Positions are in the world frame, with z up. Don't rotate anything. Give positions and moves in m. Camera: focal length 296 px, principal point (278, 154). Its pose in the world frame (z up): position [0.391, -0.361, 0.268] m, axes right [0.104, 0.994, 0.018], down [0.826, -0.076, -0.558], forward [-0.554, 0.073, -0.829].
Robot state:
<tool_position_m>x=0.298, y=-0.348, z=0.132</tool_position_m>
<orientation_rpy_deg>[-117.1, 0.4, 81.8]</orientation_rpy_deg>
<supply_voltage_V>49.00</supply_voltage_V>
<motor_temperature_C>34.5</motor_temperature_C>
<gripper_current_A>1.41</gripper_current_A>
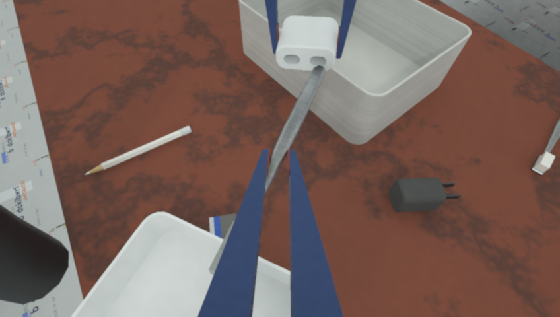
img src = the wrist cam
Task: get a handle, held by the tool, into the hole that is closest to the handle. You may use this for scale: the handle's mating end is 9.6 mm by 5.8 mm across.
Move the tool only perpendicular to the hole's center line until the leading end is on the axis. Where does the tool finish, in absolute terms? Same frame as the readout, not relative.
x=0.297, y=-0.350, z=0.136
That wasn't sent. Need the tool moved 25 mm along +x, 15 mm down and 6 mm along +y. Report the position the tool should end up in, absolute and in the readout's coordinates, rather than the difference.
x=0.323, y=-0.342, z=0.117
